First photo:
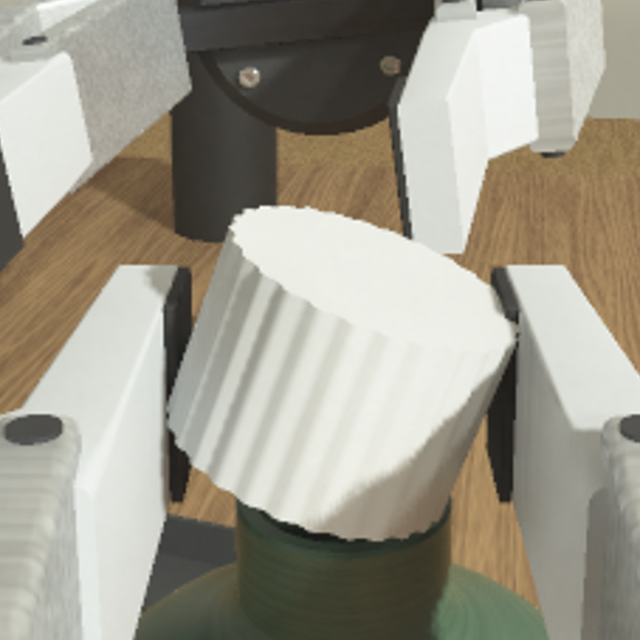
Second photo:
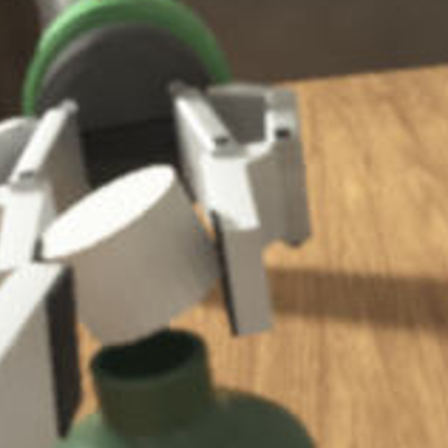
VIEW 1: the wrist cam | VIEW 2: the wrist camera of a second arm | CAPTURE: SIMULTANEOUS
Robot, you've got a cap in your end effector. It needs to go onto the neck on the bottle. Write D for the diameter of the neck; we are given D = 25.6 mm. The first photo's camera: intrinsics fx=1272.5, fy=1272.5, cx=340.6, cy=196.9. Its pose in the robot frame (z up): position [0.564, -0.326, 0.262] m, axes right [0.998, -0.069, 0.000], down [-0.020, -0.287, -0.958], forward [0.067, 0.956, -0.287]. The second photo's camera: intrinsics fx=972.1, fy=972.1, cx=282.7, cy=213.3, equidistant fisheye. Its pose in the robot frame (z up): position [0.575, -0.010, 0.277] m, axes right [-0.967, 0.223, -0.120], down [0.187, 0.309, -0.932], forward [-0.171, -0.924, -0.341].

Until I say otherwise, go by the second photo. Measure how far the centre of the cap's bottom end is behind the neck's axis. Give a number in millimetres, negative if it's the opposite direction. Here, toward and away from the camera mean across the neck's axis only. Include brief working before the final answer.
The second photo: bottom at (156,296), neck at (147,353)
The first photo: bottom at (307,448), neck at (343,494)
Let g be the gap along the axis, d the offset away from the second photo's camera, and s the offset to the right in the second photo
s ≈ 4.3 mm
In the second photo it looks 11.4 mm out along the axis: 0.89 g + 0.45 d - 0.01 s = 11.4
In the first photo it looks 4.9 mm out along the axis: 0.87 g - 0.5 d - 0.03 s = 4.9
Solving: g = 9.5 mm, d = 6.6 mm
Answer: 6.6
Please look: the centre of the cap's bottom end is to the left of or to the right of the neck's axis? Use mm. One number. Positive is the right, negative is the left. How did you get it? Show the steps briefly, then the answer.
Bottom at (156,296), neck at (147,353)
Gap along the axis ≈ 9.5 mm
Pushed straight on, it lands at (164,336)
Its miss has a component of 20.3 px to the right
Scale that way ≈ 4.7 px/mm
Offset = 20.3 / 4.7 = 4.3 mm
Answer: 4.3
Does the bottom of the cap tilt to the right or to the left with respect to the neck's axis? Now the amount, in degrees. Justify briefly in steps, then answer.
Bottom at (156,296)
20 mm back along its center line: (109,218)
If it were straight, that would be at (140,208)
The difference has a component of 33.0 px to the left
At about 4.88 px/mm, that's 33.0 / 4.88 = 6.8 mm
Its rear end leans asin(6.8 / 20) = 20° that way, so its bottom points to the right
Answer: 20° right
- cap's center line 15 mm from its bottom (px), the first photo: (354,331)
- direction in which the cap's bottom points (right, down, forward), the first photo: [-0.34, 0.90, 0.28]
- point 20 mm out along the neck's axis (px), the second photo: (129,266)
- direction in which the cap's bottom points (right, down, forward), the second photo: [0.45, 0.82, 0.35]
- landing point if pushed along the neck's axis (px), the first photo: (308,524)
